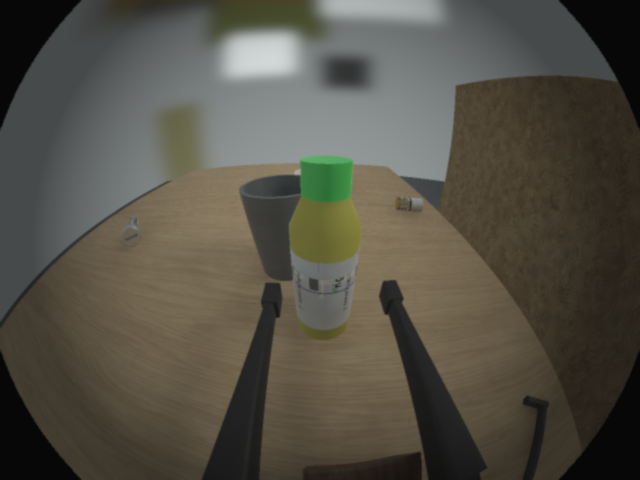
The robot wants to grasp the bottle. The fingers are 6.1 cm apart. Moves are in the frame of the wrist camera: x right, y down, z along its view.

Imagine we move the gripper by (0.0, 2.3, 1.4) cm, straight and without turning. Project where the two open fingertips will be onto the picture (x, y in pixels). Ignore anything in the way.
(286, 317) and (373, 315)

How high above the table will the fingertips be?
3.0 cm

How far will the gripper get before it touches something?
About 0.7 cm
